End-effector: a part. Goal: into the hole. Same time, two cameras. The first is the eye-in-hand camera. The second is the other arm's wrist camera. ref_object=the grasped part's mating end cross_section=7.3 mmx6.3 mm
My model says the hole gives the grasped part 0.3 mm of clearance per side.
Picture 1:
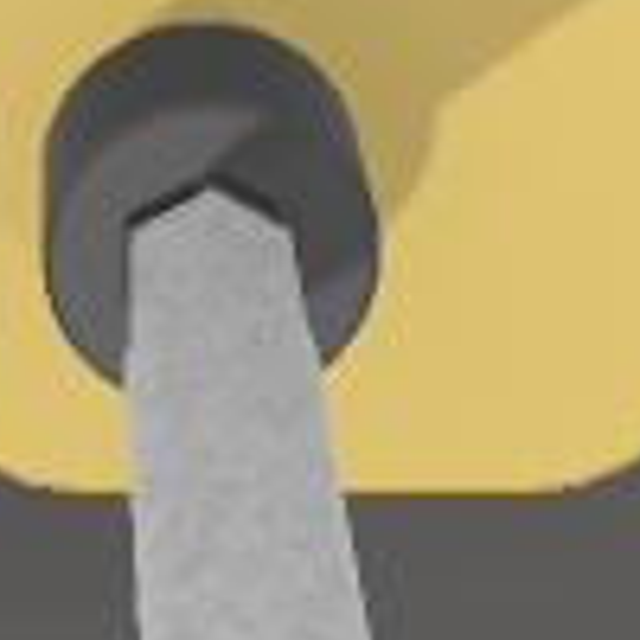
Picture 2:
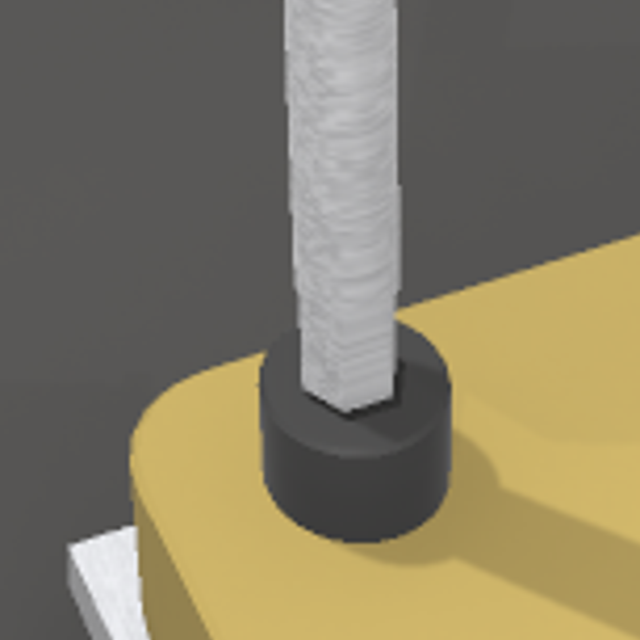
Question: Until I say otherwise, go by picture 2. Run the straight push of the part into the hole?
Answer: Yes. It's lined up and straight, so slide it straight in.
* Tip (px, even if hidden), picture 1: (209, 269)
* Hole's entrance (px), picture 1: (212, 261)
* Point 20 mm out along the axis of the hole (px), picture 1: (241, 478)
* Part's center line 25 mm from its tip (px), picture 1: (243, 553)
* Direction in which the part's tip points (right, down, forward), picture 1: [0.01, -0.43, 0.90]
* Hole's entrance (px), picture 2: (353, 378)
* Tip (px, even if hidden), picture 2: (349, 377)
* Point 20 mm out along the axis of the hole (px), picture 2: (349, 180)
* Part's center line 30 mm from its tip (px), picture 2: (341, 70)
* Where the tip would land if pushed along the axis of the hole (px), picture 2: (349, 378)
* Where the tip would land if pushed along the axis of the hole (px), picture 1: (208, 268)
